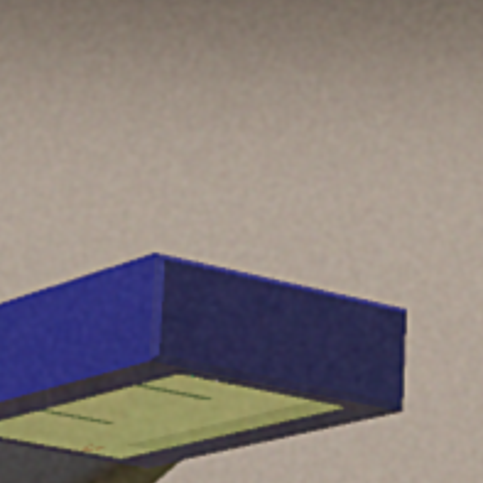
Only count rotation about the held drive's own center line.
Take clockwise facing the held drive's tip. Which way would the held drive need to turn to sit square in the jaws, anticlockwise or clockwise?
anticlockwise
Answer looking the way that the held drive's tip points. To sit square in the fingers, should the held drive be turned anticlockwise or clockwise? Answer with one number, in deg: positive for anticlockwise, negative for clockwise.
-5
